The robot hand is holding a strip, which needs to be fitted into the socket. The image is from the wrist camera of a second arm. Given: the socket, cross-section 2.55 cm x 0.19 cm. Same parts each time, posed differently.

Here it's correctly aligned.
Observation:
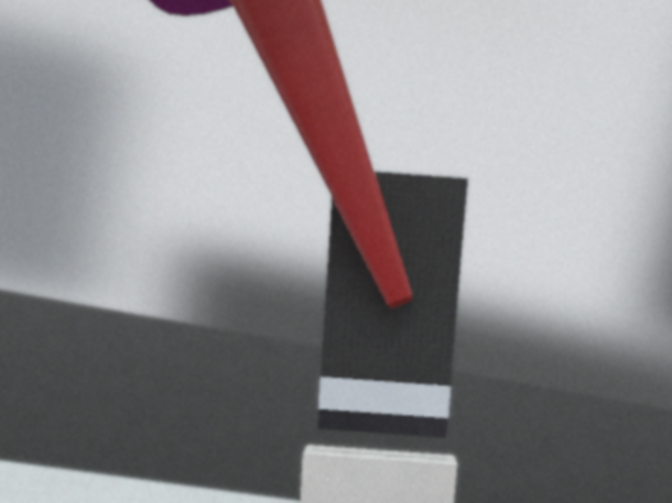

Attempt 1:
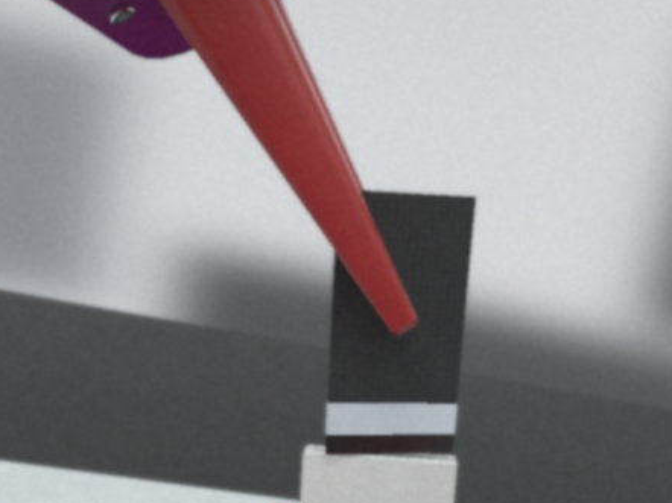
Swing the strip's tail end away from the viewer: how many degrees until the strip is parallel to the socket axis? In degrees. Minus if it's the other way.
7.1
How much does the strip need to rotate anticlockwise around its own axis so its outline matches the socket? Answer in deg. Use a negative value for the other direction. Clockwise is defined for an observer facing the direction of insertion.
-11.7
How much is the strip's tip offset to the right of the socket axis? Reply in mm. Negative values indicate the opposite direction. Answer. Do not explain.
1.7
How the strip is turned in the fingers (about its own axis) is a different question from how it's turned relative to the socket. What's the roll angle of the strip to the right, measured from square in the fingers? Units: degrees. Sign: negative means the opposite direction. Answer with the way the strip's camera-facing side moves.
14.0
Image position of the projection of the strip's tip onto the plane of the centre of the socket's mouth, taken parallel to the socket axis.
(389, 455)
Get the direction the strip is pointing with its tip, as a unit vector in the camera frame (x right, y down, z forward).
[-0.07, 0.95, 0.30]

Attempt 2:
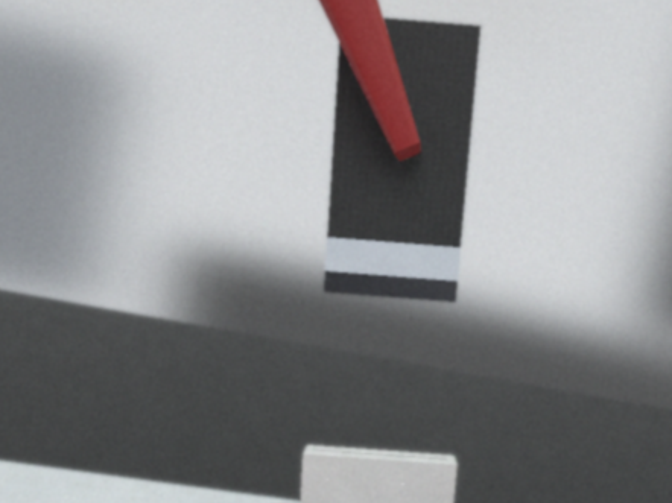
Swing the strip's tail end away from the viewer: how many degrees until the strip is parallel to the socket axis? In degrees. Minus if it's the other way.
0.0
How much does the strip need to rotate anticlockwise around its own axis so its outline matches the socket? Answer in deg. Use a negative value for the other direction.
0.0
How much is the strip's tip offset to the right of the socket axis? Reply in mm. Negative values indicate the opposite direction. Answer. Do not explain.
-0.4
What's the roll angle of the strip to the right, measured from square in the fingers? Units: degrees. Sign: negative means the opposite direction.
3.2
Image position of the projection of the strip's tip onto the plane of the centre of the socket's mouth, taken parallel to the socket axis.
(378, 453)
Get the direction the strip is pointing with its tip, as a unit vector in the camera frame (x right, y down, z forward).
[-0.08, 0.98, 0.18]

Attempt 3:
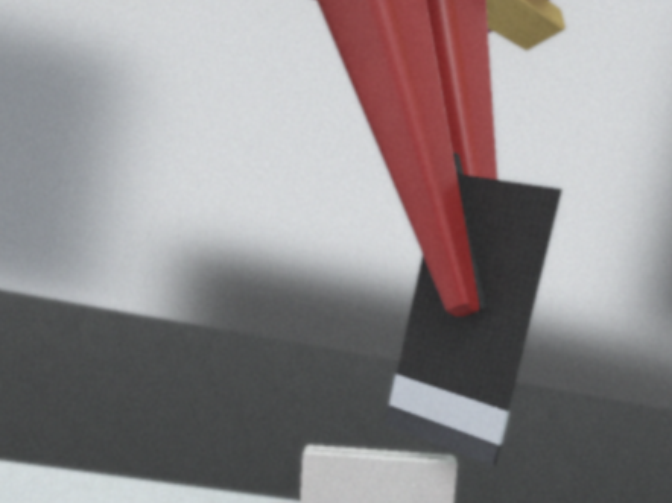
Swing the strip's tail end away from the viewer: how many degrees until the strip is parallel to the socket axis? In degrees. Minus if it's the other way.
0.5
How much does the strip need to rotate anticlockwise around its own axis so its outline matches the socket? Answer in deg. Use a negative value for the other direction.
37.5
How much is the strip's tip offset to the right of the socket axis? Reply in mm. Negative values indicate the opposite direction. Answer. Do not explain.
10.7
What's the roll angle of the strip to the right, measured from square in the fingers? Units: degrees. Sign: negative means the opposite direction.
-0.1
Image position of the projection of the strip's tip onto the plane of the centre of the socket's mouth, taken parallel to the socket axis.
(436, 465)
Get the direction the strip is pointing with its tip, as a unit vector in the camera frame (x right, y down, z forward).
[-0.21, 0.96, 0.19]

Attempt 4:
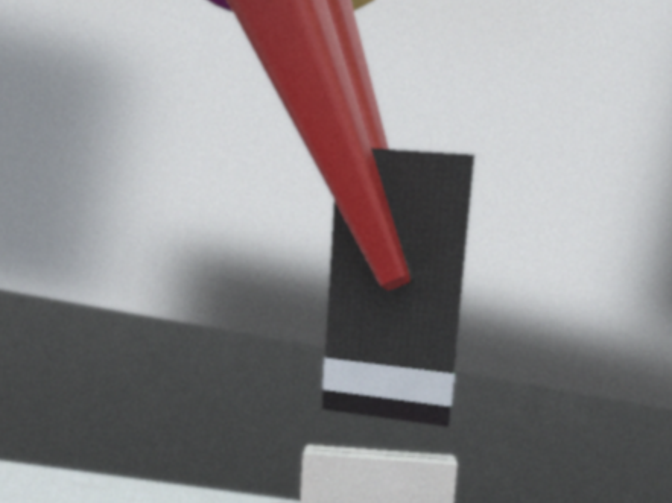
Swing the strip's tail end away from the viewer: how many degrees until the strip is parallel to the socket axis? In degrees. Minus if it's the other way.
3.7
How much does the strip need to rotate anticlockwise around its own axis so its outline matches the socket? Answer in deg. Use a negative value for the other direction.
13.6
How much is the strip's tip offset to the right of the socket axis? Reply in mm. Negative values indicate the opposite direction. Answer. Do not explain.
0.3
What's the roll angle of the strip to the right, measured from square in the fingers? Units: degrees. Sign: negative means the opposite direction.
0.0
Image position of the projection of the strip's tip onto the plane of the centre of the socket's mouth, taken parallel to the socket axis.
(381, 456)
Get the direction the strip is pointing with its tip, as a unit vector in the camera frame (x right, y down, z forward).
[-0.07, 0.97, 0.24]

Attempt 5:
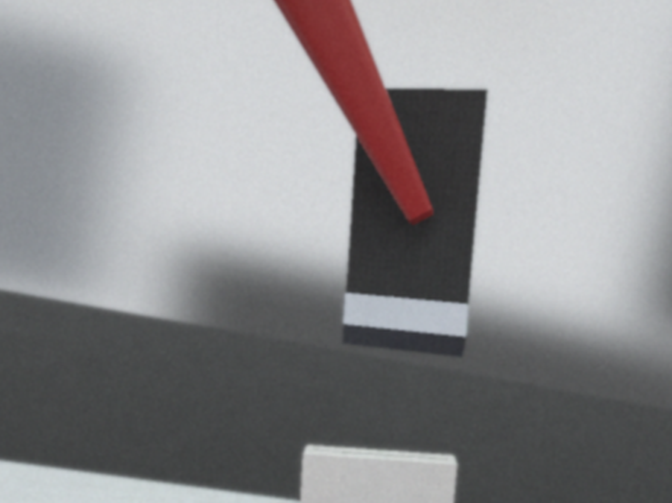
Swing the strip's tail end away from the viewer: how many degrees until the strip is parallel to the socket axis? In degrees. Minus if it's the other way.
0.0
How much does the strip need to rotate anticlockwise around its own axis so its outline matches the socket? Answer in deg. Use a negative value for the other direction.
18.6
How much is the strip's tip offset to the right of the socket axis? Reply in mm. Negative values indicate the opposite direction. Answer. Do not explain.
2.7
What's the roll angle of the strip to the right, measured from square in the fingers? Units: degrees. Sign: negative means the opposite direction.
-18.8
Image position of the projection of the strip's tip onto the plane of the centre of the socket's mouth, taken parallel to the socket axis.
(394, 448)
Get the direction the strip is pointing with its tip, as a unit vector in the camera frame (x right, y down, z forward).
[-0.07, 0.98, 0.18]

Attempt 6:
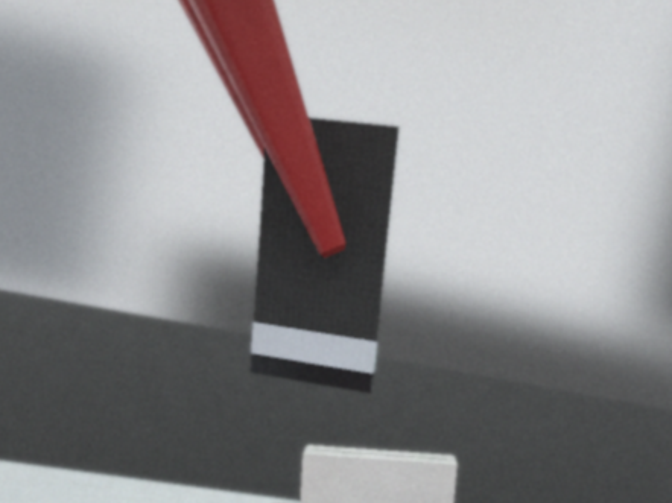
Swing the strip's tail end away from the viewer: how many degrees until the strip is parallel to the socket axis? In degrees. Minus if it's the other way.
5.6
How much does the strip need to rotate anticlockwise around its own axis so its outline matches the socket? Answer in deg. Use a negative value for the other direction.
13.7
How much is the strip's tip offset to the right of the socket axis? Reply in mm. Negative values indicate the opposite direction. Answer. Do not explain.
-14.4
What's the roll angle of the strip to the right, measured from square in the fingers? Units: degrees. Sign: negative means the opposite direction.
-24.6
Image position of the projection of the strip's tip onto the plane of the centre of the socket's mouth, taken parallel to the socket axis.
(306, 444)
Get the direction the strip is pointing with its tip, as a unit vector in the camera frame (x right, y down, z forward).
[-0.11, 0.96, 0.27]

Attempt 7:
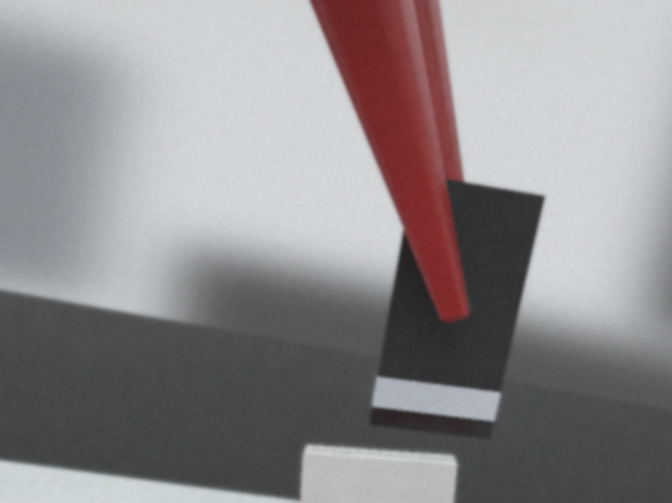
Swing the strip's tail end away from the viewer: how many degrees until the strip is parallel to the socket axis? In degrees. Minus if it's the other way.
8.9
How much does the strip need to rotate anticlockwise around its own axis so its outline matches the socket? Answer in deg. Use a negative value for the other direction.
-7.8
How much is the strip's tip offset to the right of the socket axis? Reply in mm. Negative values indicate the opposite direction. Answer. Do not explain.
9.3
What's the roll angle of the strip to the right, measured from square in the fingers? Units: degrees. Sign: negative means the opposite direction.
21.5
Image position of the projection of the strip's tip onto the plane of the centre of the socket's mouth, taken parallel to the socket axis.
(428, 449)
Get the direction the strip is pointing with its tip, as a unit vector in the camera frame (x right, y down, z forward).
[-0.17, 0.93, 0.33]
